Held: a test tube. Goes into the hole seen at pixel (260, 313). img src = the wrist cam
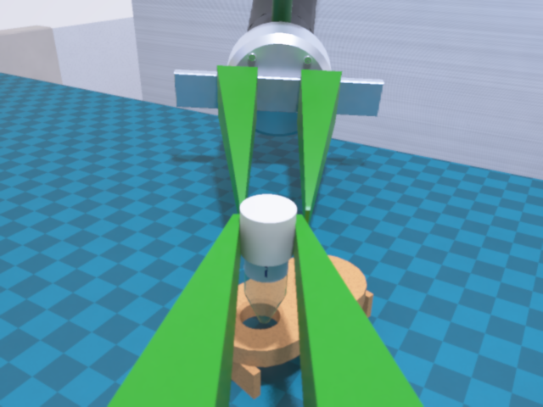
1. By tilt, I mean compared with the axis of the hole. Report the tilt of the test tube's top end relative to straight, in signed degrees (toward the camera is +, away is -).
+2.1°

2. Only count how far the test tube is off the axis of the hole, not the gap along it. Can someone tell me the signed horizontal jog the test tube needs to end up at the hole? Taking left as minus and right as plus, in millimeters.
-1 mm

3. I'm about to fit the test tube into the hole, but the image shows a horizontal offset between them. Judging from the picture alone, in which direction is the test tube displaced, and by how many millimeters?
Right, 1 mm.

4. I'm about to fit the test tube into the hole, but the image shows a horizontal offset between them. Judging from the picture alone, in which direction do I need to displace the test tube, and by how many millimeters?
Left, 1 mm.

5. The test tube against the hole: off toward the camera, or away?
toward the camera

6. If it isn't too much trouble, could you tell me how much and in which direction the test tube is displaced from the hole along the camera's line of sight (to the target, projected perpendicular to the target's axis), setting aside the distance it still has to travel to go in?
16 mm toward the camera

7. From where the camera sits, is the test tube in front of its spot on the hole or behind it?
in front
